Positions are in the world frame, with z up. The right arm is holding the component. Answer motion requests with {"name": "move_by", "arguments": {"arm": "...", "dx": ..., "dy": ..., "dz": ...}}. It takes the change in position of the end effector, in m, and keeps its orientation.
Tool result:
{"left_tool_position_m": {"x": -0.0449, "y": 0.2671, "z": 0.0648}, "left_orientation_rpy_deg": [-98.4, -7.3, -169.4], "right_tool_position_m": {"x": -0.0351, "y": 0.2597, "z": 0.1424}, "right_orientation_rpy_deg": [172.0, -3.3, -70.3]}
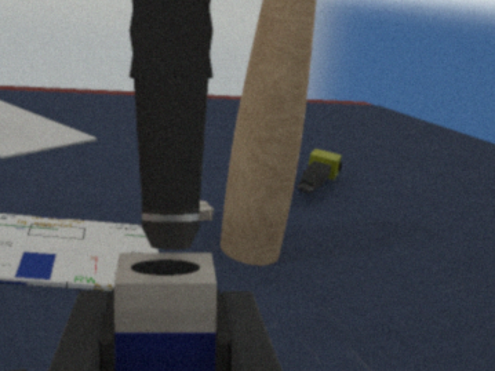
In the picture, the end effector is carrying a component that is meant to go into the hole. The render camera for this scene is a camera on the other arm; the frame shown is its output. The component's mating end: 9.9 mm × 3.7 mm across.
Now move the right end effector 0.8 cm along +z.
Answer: {"name": "move_by", "arguments": {"arm": "right", "dx": 0.0000, "dy": 0.0000, "dz": 0.0080}}
